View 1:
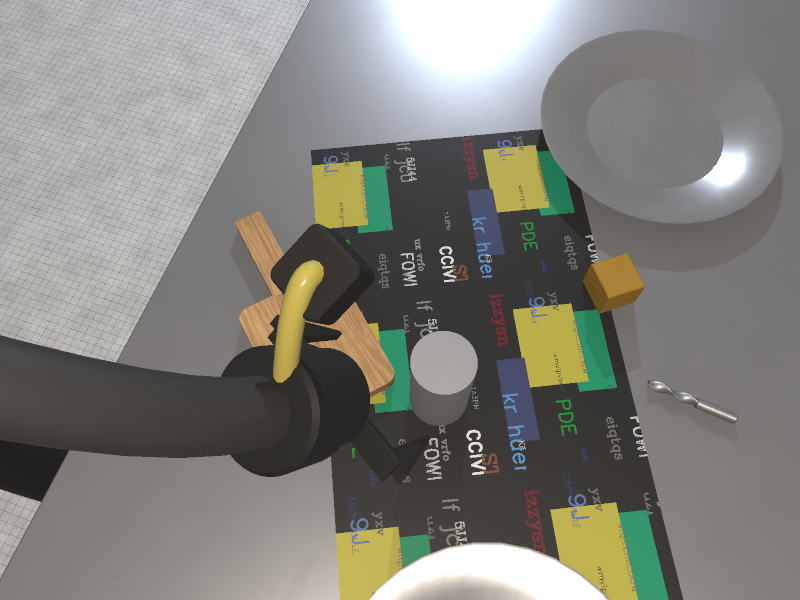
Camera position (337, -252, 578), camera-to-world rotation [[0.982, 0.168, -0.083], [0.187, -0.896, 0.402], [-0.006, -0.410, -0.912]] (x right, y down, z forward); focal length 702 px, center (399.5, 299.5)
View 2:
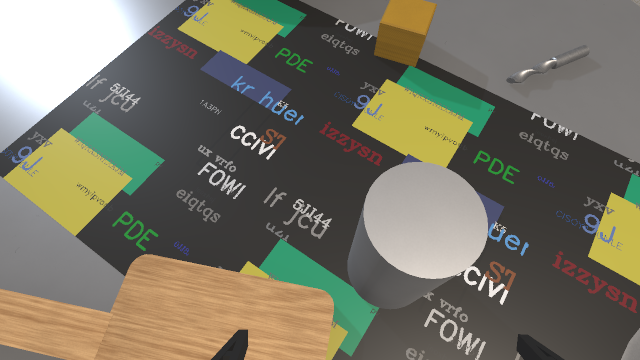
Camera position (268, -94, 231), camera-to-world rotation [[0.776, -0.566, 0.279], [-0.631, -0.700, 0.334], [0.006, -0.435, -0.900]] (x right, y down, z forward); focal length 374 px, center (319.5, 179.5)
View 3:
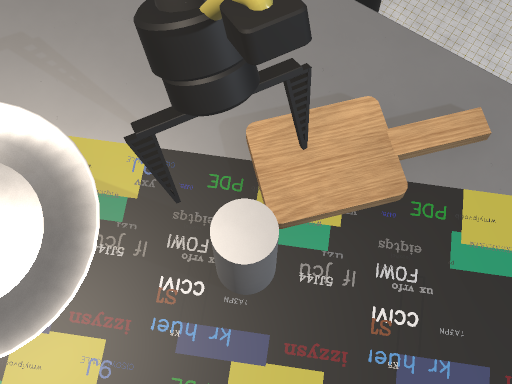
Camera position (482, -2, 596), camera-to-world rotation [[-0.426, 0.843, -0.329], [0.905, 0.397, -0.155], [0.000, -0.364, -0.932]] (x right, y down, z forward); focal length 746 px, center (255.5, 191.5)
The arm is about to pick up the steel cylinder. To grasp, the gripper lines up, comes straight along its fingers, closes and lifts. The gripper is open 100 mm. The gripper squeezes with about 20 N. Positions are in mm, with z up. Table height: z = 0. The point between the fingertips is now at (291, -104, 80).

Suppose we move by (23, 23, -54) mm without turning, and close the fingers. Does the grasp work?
No.

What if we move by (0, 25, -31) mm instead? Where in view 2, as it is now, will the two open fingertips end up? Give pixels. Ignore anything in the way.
(228, 296) and (442, 300)

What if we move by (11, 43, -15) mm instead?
(219, 242) and (439, 246)
